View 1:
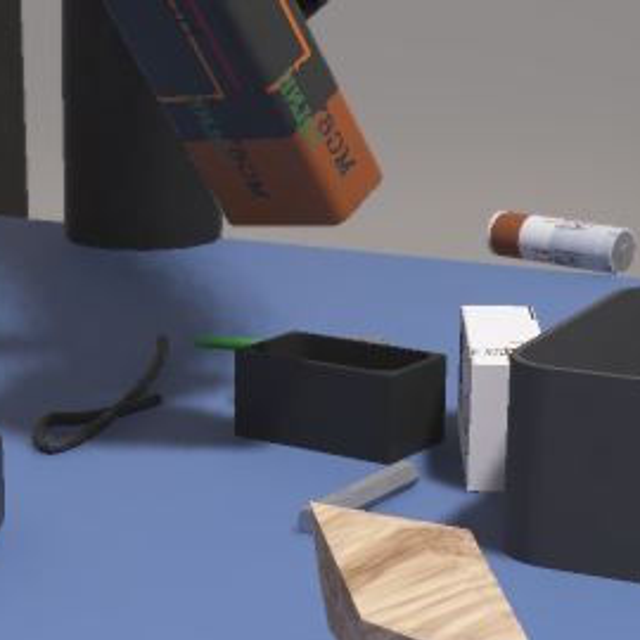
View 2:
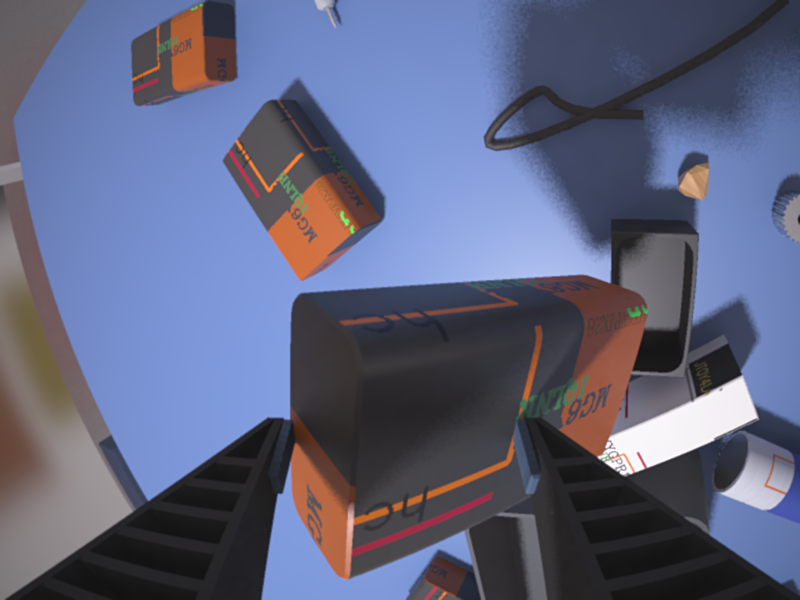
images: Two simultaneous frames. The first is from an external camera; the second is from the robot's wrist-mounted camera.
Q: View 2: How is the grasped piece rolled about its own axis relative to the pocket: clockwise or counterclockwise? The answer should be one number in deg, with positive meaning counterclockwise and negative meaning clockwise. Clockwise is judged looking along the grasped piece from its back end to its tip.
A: -9
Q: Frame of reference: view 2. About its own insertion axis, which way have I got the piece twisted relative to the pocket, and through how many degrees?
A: Clockwise, through 9 degrees.
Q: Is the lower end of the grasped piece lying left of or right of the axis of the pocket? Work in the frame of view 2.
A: Left
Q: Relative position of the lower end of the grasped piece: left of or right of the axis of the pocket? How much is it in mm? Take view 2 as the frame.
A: 22 mm left
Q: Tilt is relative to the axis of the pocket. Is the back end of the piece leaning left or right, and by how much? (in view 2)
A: Left, 28°
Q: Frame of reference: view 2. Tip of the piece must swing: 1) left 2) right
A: 1
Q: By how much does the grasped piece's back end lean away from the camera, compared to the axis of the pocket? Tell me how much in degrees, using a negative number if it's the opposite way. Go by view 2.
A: -16
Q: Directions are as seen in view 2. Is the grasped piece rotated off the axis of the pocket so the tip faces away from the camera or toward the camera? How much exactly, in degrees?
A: 16° away
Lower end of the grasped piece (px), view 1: (305, 200)
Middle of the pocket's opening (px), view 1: (340, 351)
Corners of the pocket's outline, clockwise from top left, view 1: (242, 348), (295, 331), (439, 354), (389, 373)
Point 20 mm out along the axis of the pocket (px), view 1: (341, 290)
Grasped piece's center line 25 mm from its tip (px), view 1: (269, 133)
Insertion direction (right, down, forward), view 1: [-0.01, 0.94, 0.34]
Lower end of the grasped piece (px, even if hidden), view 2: (590, 368)
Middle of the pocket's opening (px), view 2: (652, 308)
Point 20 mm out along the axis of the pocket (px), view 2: (655, 328)
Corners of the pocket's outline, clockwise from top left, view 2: (615, 236), (694, 238), (681, 373), (609, 369)
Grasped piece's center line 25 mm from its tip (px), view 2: (537, 386)
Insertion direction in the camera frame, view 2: [0.43, -0.34, 0.84]
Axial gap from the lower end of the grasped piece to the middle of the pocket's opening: 52 mm
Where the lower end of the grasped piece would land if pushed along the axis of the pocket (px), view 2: (598, 306)
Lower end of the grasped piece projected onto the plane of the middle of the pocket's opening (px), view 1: (303, 364)
